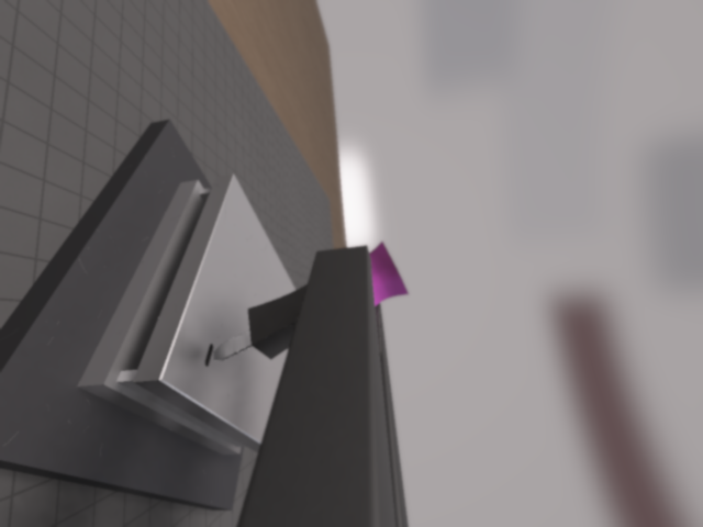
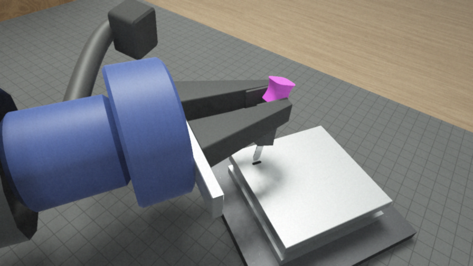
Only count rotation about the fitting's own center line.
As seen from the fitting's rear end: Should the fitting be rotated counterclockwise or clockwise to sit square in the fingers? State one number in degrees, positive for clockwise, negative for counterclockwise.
-1.5
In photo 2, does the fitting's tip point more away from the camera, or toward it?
away
